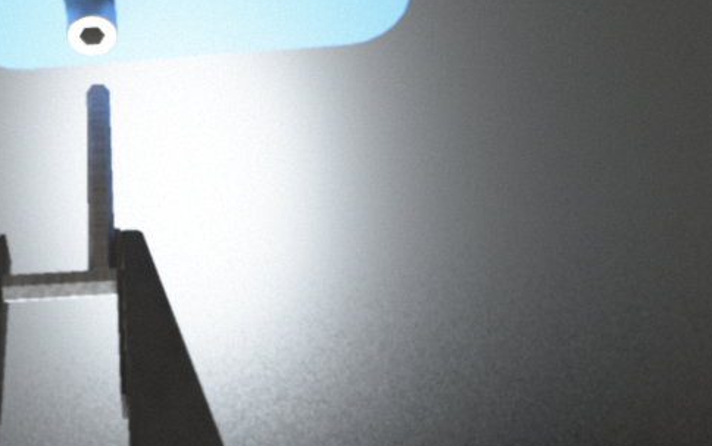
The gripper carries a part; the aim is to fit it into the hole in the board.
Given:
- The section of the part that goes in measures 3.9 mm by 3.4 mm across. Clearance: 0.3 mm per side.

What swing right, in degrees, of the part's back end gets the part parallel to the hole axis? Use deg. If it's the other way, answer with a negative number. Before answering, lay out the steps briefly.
Tip at (98, 90)
30 mm back along its center line: (101, 236)
If it were straight, that would be at (101, 236)
The difference has a component of 0.0 px left
At about 7.11 px/mm, that's 0.0 / 7.11 = 0.0 mm
Its back end leans asin(0.0 / 30) = 0° that way
Answer: 0

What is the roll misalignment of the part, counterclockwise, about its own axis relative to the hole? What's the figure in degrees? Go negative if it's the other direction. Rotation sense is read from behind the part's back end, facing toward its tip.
-1

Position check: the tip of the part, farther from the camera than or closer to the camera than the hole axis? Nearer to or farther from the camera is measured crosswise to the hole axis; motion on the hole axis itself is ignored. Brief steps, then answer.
Tip at (98, 90), hole at (92, 36)
Gap along the axis ≈ 10.5 mm
Pushed straight in, it lands at (97, 48)
Its miss has a component of 12.7 px farther from the camera
Scale that way ≈ 4.47 px/mm
Offset = 12.7 / 4.47 = 2.8 mm
Answer: farther

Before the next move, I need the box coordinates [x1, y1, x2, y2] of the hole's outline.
[79, 26, 105, 45]
